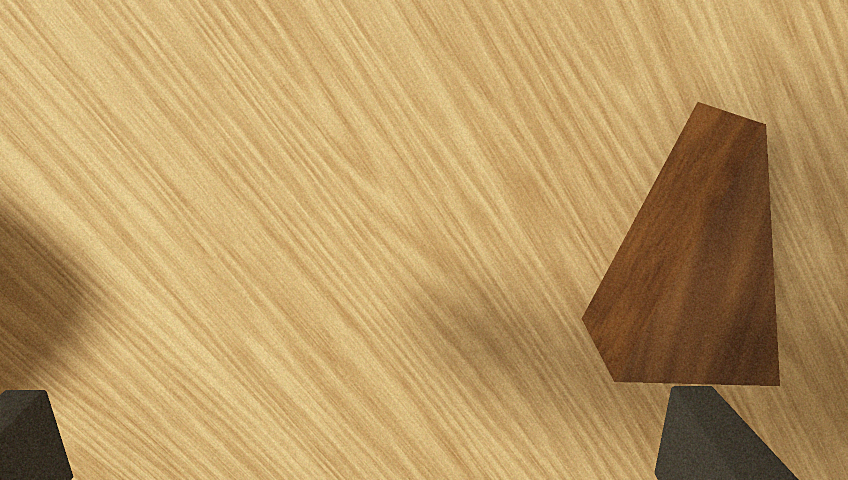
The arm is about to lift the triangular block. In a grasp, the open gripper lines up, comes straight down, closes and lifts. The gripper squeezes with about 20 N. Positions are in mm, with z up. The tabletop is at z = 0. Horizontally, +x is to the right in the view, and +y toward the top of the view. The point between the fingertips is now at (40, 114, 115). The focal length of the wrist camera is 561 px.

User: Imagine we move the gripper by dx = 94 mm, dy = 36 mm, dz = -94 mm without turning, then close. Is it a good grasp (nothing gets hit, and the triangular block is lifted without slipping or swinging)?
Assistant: Yes.

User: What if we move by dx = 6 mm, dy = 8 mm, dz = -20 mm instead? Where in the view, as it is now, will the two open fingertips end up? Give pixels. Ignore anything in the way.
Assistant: (142, 325) and (656, 323)
